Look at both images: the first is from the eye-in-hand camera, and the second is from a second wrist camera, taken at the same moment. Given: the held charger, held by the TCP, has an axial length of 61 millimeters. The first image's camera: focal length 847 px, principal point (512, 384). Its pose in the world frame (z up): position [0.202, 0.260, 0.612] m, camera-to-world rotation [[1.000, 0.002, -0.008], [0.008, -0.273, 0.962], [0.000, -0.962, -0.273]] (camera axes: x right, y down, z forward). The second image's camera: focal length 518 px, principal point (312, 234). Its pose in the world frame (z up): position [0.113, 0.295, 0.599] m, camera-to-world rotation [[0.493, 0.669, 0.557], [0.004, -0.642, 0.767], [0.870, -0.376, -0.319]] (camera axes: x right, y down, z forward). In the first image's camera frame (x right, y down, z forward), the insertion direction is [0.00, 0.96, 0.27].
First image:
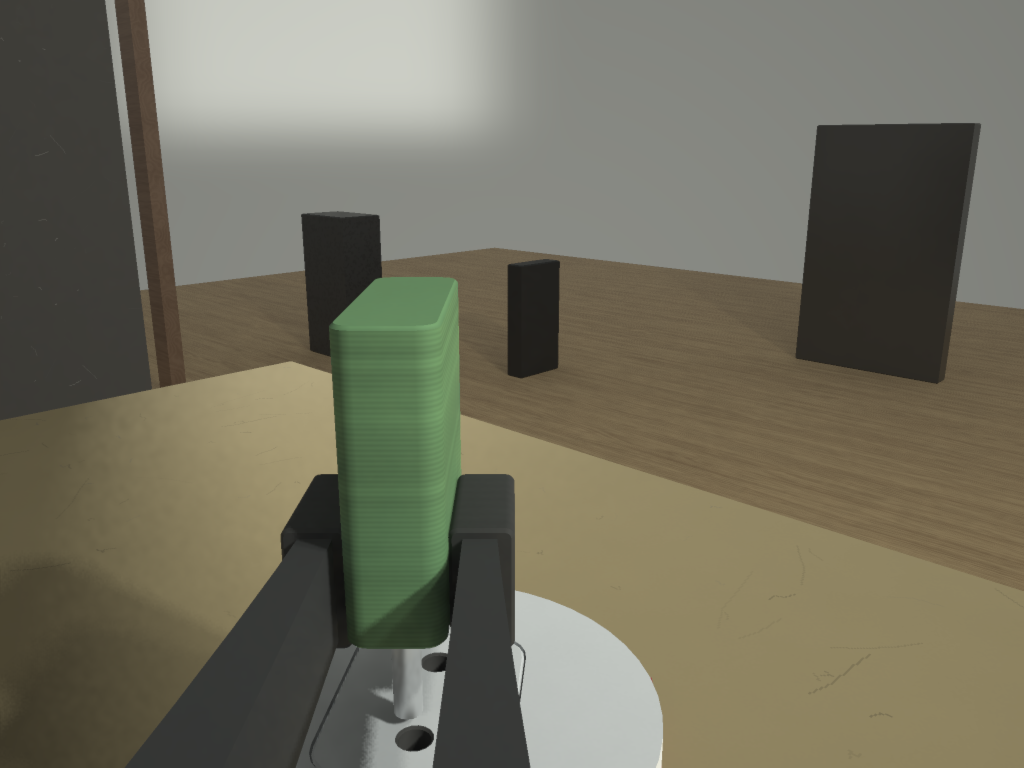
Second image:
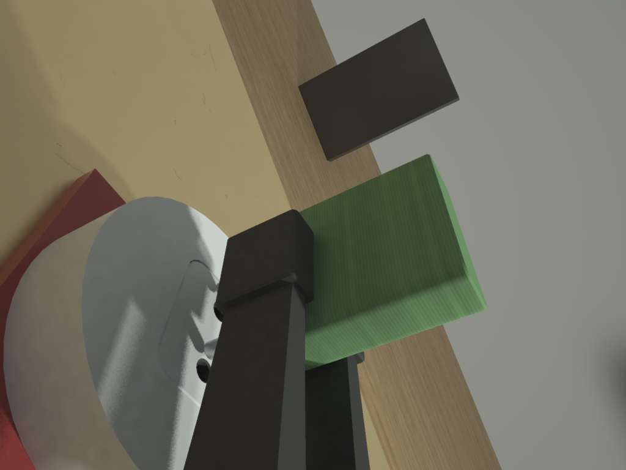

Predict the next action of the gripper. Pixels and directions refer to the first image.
Turn the held charger 5° clockwise, as seen from its back end. Shift the held charger 1.7 mm right and 4.2 mm to the near side. Then slide it straight in.
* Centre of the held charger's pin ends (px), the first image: (415, 674)
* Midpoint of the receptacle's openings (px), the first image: (426, 697)
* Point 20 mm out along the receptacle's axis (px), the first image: (423, 583)
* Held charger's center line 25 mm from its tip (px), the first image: (410, 533)
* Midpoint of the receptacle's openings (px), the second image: (212, 339)
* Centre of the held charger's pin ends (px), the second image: (214, 319)
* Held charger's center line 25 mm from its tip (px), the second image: (303, 284)
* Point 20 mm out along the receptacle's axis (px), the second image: (283, 312)
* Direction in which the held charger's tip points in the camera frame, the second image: [-0.87, 0.38, 0.32]
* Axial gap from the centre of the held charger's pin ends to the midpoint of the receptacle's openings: 1.4 mm
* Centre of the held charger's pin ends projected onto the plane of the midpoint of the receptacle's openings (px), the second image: (209, 321)
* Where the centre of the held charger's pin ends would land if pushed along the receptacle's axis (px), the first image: (415, 682)
